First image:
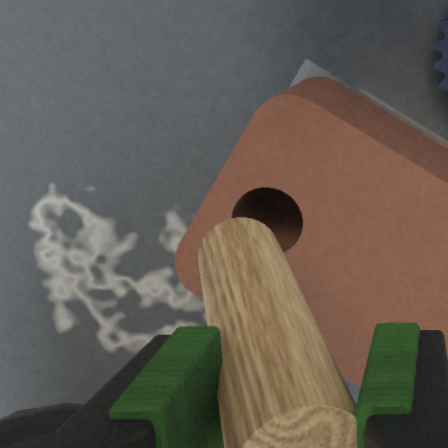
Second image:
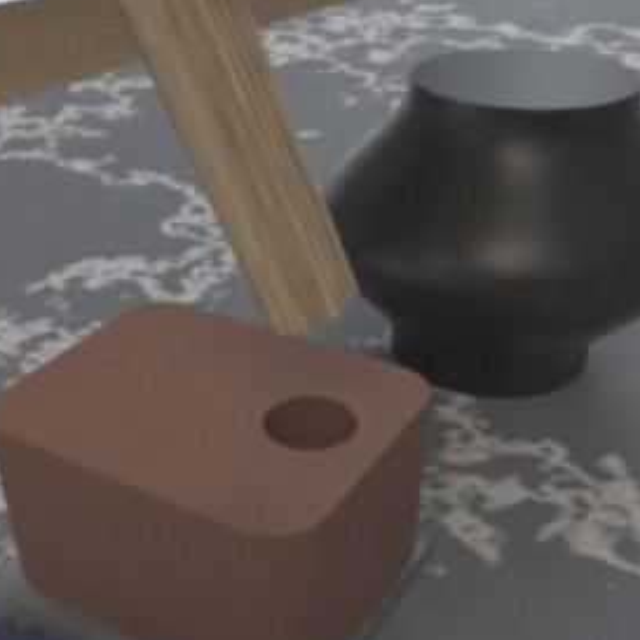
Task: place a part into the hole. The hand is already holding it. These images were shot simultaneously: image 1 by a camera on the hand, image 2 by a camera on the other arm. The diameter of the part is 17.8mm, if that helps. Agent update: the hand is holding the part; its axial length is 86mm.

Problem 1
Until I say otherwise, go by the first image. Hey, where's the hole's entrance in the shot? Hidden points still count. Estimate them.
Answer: (267, 221)
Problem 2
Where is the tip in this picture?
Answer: (239, 255)
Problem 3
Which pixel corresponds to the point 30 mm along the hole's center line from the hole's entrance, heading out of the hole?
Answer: (234, 261)
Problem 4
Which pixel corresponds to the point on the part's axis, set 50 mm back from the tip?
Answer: (267, 347)
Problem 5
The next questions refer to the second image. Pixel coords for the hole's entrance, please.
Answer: (310, 422)
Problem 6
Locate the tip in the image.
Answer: (311, 305)
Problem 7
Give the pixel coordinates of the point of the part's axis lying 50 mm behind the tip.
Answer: (194, 31)
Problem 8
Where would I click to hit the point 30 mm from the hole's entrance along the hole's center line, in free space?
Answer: (310, 283)
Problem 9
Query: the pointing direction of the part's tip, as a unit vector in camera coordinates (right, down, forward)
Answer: [0.38, 0.74, 0.55]
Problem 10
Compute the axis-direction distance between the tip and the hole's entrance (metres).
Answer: 0.0257 m
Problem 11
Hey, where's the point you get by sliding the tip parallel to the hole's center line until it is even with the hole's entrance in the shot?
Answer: (310, 422)
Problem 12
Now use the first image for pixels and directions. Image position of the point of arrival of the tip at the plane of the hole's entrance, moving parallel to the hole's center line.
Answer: (266, 221)
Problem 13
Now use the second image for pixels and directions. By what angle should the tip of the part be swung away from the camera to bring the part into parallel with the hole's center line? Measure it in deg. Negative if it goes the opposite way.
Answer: -1
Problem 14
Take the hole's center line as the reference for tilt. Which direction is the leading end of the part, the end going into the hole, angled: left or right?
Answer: right
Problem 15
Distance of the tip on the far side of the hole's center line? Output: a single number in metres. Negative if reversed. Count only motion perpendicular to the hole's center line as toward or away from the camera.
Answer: -0.0001
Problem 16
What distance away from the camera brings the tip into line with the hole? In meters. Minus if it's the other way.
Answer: 0.0001
